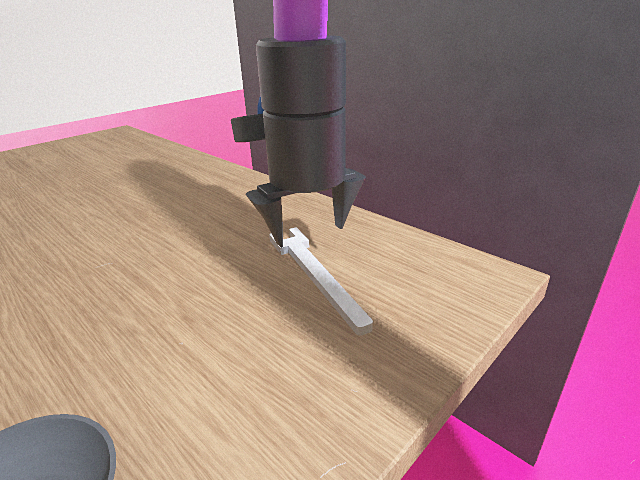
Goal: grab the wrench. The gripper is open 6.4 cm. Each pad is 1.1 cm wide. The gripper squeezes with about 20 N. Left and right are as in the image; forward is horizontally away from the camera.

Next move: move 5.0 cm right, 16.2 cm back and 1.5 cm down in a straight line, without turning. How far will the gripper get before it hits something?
All the way
